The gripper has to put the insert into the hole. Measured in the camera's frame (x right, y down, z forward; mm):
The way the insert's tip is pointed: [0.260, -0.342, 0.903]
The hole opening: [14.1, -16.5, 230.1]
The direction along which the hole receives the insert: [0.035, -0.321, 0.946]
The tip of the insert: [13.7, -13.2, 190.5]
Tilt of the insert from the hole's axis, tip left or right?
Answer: right

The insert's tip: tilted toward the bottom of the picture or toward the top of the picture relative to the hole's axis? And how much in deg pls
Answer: 2° up

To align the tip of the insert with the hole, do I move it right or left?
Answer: left

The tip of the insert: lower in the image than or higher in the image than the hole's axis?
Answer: higher
